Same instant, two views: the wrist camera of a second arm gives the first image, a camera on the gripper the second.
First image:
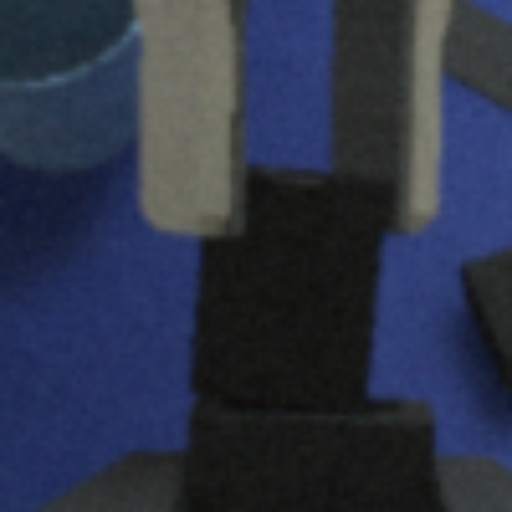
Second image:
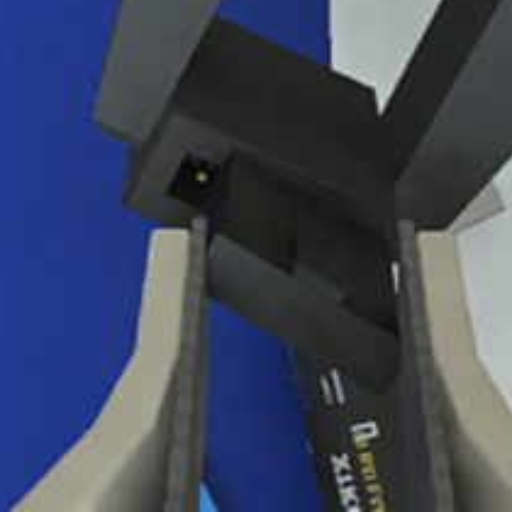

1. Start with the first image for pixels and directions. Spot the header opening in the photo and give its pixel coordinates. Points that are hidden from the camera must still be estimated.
(311, 405)
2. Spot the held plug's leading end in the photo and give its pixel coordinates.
(278, 398)
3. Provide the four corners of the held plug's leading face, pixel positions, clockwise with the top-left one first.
(194, 383), (367, 402), (365, 414), (188, 395)
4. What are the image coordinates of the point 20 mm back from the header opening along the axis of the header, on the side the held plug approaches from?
(315, 201)
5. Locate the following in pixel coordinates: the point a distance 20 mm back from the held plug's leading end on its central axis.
(296, 195)
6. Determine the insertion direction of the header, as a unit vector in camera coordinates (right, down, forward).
[-0.02, 0.99, 0.10]
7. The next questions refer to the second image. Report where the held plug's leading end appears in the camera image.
(298, 212)
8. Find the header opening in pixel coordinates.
(258, 210)
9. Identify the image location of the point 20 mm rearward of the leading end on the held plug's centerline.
(300, 304)
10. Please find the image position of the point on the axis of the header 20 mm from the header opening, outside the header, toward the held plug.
(259, 329)
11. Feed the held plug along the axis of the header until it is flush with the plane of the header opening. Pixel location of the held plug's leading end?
(298, 207)
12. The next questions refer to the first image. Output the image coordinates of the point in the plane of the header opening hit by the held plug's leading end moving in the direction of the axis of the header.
(278, 408)
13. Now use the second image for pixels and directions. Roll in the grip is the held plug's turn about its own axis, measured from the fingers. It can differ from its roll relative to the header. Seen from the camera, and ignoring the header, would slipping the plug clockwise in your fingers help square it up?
No
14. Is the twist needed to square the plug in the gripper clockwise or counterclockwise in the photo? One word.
counterclockwise
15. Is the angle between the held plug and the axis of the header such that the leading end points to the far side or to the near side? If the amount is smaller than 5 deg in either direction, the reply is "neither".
far side
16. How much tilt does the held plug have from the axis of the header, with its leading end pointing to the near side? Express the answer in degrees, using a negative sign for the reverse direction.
-7
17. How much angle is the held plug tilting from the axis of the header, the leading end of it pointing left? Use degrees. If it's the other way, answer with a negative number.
-1
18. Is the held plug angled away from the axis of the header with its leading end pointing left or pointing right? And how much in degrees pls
right, 1 deg
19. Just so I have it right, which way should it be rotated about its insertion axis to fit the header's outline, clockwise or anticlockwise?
Anticlockwise
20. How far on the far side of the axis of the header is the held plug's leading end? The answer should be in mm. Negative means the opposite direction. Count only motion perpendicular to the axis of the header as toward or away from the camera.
-0.3
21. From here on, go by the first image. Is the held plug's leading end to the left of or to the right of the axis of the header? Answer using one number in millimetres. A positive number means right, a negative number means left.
-3.2
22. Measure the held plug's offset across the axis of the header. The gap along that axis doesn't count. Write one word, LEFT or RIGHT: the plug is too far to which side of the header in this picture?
LEFT
